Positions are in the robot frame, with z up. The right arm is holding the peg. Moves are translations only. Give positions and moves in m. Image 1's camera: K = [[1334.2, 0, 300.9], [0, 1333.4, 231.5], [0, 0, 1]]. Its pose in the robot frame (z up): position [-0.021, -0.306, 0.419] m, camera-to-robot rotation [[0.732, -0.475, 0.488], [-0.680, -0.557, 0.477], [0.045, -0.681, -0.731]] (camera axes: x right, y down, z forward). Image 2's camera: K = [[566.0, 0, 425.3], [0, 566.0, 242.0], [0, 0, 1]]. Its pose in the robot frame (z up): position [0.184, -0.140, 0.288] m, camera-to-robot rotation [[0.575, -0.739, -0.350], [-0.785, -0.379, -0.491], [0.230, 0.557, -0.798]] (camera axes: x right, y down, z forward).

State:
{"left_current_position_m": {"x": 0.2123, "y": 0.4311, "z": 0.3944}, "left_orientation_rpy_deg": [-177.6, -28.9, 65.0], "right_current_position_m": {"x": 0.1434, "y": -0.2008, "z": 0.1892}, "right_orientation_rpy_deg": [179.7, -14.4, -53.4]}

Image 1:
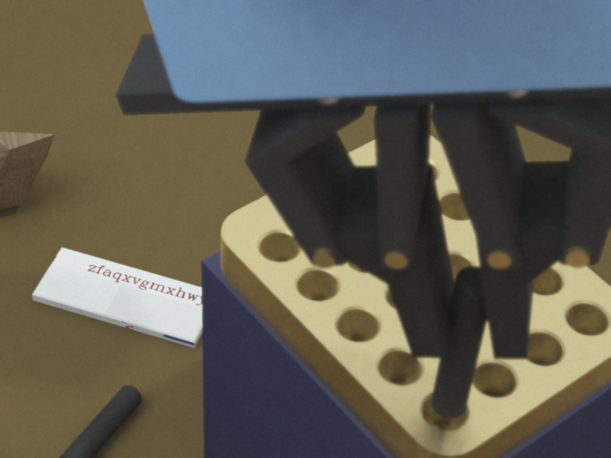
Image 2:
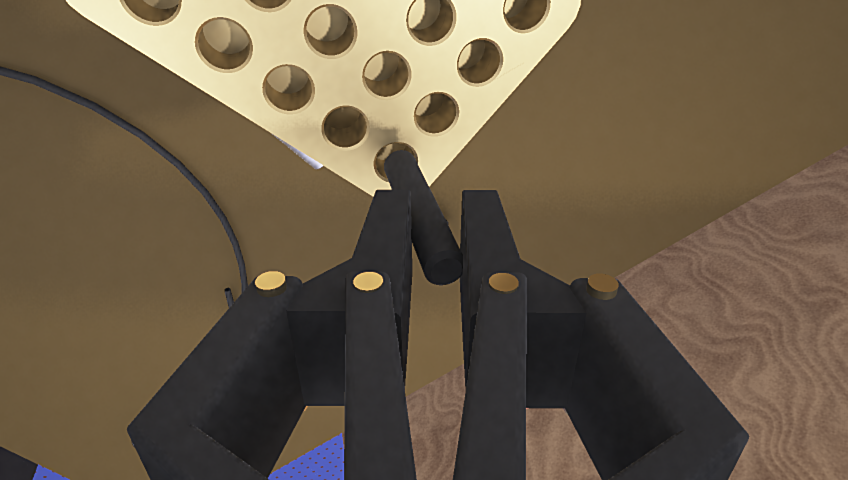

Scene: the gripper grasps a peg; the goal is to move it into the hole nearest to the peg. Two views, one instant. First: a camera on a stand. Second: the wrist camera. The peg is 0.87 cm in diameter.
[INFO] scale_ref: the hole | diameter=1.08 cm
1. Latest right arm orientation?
[179.7, -14.4, -53.4]
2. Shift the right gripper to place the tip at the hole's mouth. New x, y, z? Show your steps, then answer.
Now at {"x": 0.1434, "y": -0.2008, "z": 0.1892}
Move by {"x": -0.0007, "y": 0.0002, "z": -0.0013}
x: 0.1434 - 0.0007 = 0.1427
y: -0.2008 + 0.0002 = -0.2006
z: 0.1892 - 0.0013 = 0.1879
=> {"x": 0.1427, "y": -0.2006, "z": 0.1879}
